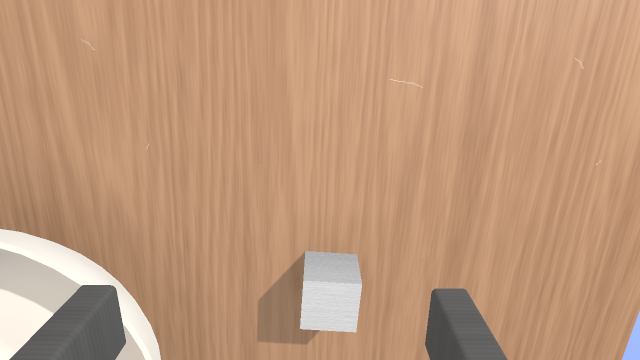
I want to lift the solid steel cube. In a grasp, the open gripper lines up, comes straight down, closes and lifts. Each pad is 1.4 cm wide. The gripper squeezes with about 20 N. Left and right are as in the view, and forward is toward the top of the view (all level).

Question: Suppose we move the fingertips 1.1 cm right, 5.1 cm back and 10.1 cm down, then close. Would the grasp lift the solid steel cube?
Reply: Yes.

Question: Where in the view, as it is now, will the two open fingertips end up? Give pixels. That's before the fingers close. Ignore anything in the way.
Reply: (249, 270) and (389, 272)

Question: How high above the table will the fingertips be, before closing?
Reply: 0.8 cm

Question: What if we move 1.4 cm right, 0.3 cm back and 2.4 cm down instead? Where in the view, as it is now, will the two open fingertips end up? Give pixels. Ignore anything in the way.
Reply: (208, 271) and (451, 273)

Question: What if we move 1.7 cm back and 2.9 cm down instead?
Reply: (173, 301) and (399, 303)

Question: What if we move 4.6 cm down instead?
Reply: (183, 229) and (393, 232)

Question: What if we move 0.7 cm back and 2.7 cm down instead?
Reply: (167, 277) and (403, 279)

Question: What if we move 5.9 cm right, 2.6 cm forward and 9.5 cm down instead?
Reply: (345, 127) and (509, 129)
